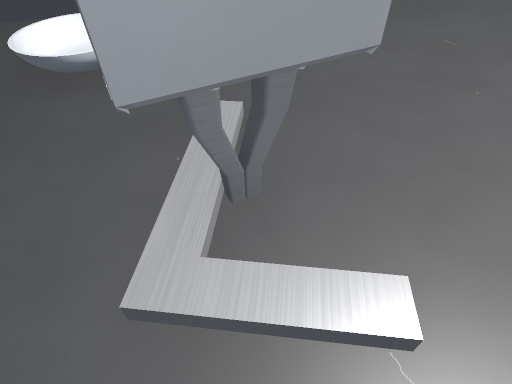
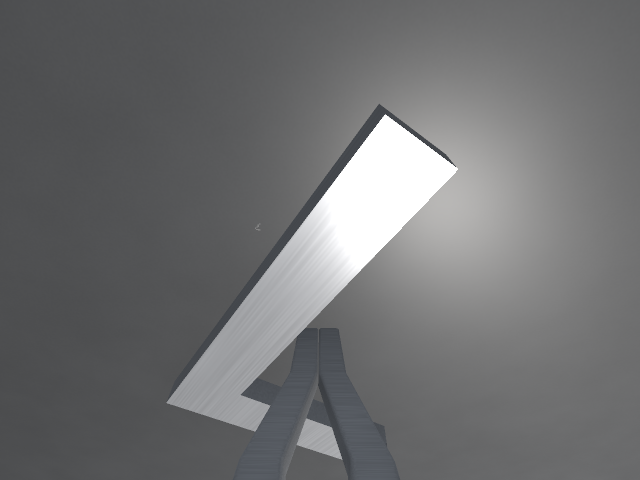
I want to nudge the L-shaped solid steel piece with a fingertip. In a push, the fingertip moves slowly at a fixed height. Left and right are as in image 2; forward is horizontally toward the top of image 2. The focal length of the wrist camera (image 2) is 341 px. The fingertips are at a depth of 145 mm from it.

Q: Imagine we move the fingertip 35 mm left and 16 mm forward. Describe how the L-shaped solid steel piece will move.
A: It slides, and turns counterclockwise by about 15° (seen from above).
